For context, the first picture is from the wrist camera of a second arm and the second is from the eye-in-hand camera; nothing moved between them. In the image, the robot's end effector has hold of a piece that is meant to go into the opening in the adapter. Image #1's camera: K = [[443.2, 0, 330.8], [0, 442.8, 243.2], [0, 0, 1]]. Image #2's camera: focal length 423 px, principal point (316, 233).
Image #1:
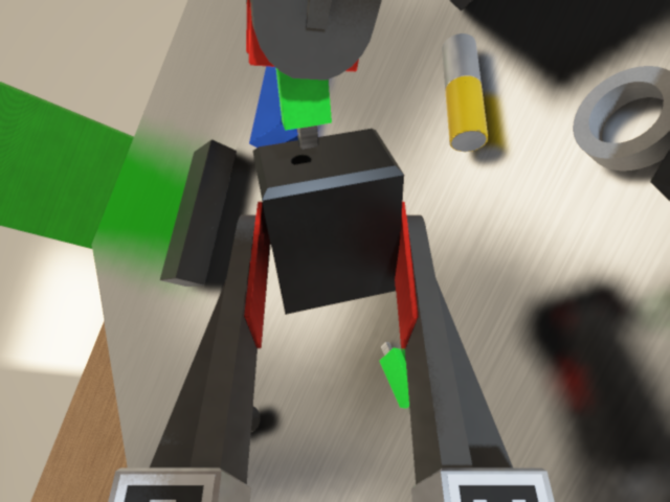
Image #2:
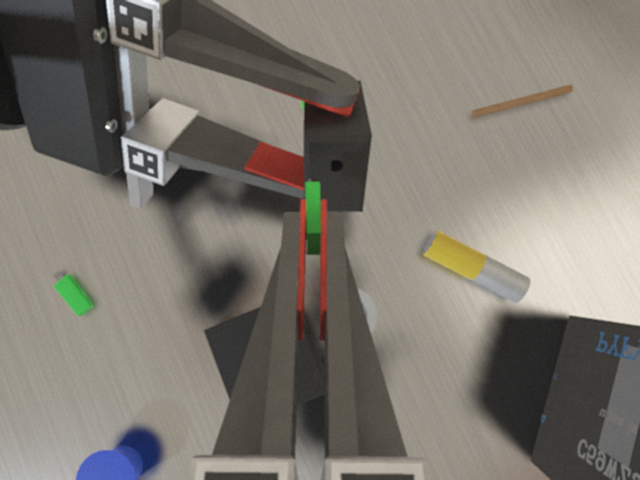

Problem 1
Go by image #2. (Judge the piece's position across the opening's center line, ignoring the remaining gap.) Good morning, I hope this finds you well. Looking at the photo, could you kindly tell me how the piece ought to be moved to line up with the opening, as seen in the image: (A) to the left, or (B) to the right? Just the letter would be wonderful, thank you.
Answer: B

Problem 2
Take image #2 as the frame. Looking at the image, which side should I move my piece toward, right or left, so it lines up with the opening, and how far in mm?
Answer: Right, 8 mm
